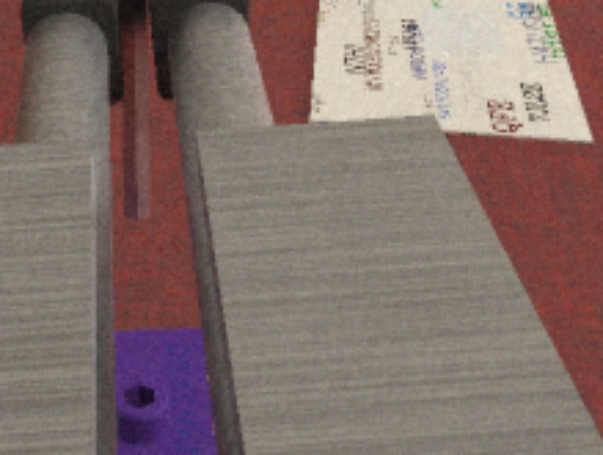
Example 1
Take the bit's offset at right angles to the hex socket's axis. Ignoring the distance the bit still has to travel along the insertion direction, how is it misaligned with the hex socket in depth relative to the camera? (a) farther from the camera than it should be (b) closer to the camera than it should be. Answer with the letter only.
a
